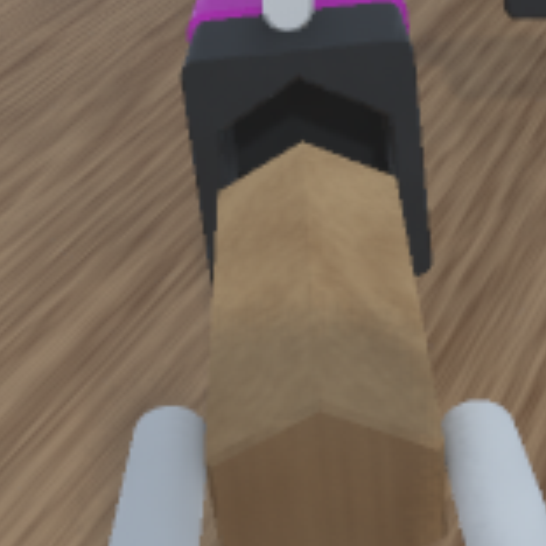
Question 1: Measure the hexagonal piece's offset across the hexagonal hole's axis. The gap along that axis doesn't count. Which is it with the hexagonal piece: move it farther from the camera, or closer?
Move it farther from the camera, 2.4 mm.

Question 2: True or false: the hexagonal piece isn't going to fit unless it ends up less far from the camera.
False

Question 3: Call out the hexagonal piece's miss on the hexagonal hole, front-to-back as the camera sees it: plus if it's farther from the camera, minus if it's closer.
-2.4 mm

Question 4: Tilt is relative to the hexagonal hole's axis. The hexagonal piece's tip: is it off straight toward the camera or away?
Toward, by 11.6°.
